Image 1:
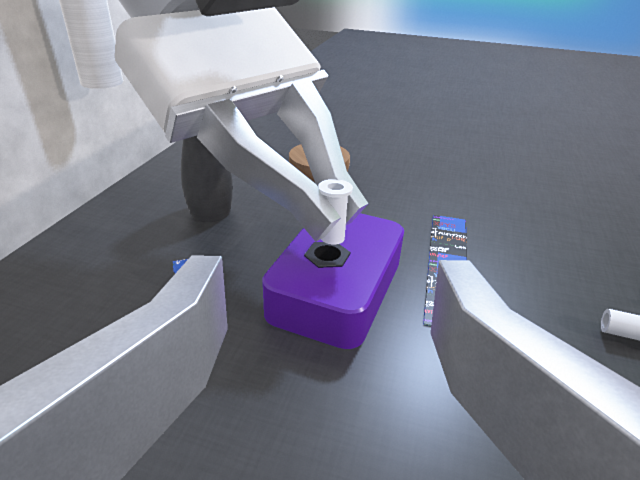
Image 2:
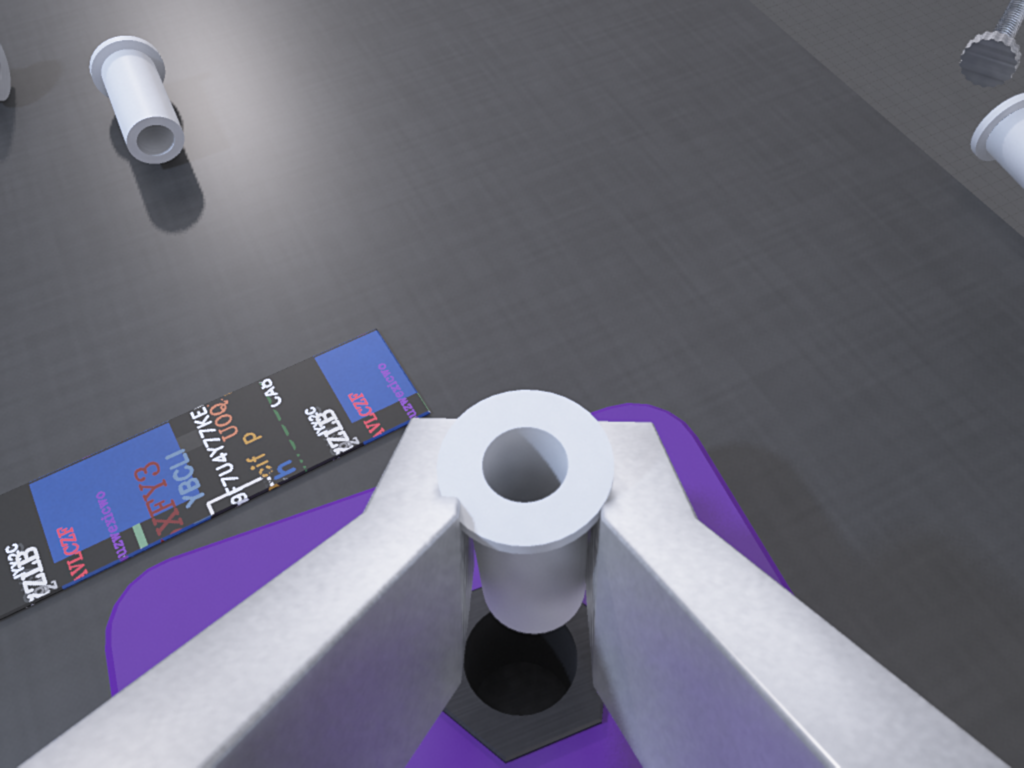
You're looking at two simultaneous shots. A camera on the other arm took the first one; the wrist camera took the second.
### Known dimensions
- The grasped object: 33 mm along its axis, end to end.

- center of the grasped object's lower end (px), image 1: (332, 237)
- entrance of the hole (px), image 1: (327, 253)
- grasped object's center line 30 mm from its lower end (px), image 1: (335, 191)
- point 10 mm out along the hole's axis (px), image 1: (328, 239)
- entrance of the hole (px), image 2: (520, 657)
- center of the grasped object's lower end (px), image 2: (533, 583)
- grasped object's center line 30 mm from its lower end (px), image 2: (526, 478)
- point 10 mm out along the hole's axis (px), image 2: (519, 632)
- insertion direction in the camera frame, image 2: [0.02, 0.58, 0.81]
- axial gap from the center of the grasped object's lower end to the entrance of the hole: 14.6 mm
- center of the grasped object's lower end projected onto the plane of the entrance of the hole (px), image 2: (533, 623)
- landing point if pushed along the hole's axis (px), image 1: (331, 258)

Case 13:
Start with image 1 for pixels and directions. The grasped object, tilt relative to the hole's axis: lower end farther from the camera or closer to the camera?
closer

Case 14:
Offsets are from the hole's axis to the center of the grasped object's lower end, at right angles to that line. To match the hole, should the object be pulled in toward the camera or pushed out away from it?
Pushed out

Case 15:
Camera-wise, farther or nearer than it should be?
Nearer

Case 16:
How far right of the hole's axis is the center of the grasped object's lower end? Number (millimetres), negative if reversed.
2.5

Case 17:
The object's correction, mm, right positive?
-2.5 mm
